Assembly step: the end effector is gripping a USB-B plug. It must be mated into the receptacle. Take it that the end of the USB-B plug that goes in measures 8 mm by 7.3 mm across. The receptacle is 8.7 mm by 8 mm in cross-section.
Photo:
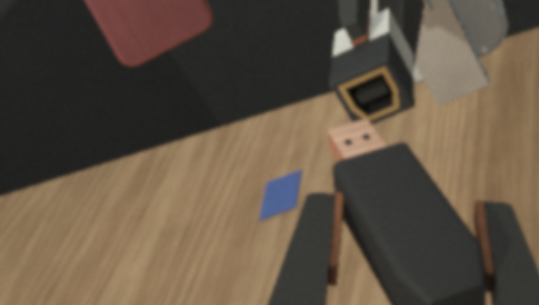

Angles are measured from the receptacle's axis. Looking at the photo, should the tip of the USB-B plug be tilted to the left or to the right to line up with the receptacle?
To the right.
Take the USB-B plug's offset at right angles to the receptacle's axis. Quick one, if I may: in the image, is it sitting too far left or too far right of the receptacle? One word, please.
left
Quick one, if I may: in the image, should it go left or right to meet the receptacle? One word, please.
right
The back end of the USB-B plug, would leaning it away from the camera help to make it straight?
No
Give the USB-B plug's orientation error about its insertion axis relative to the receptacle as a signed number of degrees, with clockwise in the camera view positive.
22°
